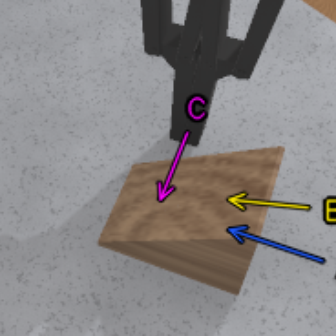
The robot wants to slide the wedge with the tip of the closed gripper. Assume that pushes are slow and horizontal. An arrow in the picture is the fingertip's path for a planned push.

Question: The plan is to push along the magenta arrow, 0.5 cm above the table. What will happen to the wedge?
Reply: It slides, and turns counterclockwise by about 25° (seen from above).
